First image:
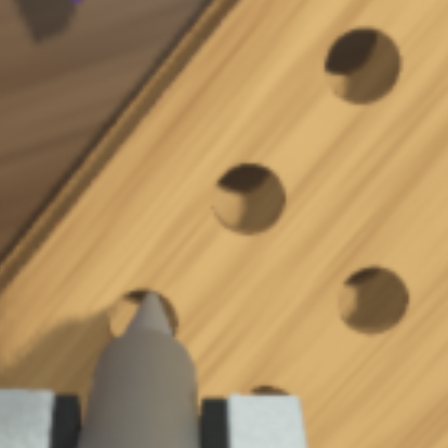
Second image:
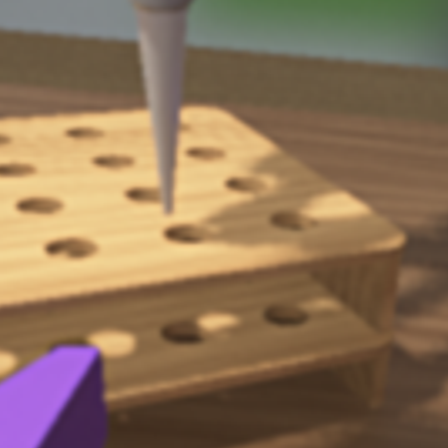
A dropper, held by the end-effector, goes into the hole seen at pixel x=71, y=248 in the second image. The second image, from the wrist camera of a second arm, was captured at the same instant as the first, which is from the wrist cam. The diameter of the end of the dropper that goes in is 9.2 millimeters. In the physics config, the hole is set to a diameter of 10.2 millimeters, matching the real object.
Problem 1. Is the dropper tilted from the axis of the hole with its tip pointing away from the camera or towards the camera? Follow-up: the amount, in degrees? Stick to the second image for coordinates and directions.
6 degrees away
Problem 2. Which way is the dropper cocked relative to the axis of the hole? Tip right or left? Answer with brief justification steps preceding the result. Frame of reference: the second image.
Tip at [168, 214]
30 mm back along its center line: [163, 63]
If it were straight, that would be at [170, 58]
The difference has a component of 8.0 px left
At about 5.65 px/mm, that's 8.0 / 5.65 = 1.4 mm
Its rear end leans asin(1.4 / 30) = 3° that way, so its tip points right
Final answer: Right
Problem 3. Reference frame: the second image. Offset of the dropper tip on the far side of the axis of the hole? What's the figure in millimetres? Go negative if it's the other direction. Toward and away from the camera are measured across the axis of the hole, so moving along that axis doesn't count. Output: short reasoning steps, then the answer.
The second image: tip at [168, 214], hole at [71, 248]
The first image: tip at [151, 298], hole at [248, 199]
Let g be the gap along the axis, d the offset away from the second image's camera, and s the offset to the right in the second image
s ≈ 18.1 mm
In the second image it looks 6.3 mm out along the axis: 0.92 g + 0.39 d - 0.02 s = 6.3
In the first image it looks 9.8 mm out along the axis: 0.26 g + 0.92 d + 0.29 s = 9.8
Solving: g = 5.8 mm, d = 3.3 mm
Final answer: 3.3
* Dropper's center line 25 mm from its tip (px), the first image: [147, 342]
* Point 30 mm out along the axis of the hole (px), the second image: [67, 92]
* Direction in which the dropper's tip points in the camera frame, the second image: [-0.04, 0.86, 0.51]
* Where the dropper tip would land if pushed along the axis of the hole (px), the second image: [167, 242]
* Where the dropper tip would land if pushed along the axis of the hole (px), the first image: [151, 284]
